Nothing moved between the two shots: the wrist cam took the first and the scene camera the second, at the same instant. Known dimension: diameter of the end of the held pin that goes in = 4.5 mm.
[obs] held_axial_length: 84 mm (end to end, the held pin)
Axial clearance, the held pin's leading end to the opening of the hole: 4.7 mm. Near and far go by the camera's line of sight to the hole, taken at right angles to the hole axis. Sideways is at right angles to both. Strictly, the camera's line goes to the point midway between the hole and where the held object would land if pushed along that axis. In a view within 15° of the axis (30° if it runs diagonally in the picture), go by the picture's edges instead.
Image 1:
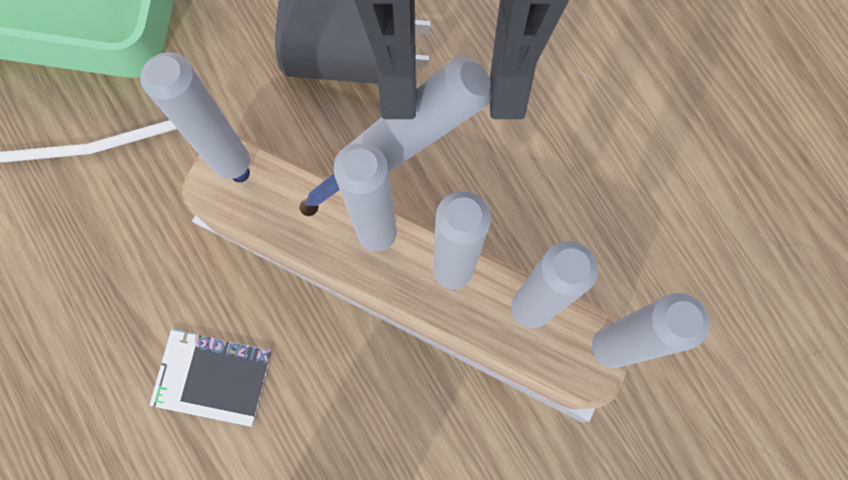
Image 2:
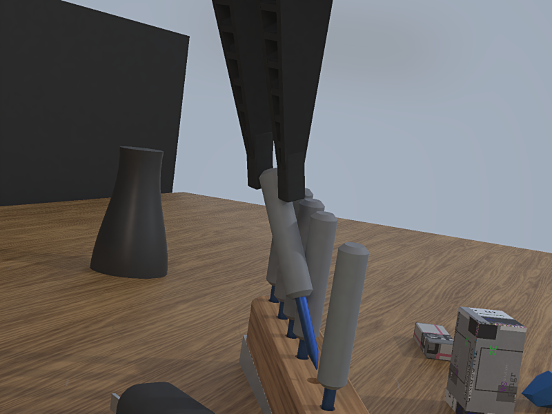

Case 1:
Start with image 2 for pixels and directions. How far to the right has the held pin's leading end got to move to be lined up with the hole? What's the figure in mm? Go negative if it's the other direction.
-0.5

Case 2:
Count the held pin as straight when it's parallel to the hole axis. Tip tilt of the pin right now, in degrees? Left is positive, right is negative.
-23°

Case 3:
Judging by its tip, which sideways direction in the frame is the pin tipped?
Right

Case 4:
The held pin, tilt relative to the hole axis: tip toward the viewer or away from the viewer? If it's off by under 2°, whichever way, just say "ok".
Toward
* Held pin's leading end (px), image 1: [306, 204]
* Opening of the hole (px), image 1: [309, 207]
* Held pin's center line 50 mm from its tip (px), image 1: [390, 142]
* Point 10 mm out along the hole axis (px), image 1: [303, 196]
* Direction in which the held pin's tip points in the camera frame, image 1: [-0.53, 0.25, 0.81]
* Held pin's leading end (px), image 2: [317, 369]
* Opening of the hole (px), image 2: [313, 380]
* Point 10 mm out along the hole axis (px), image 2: [317, 357]
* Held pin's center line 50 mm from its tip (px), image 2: [289, 248]
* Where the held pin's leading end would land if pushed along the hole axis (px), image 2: [315, 380]
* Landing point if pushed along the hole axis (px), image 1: [308, 209]
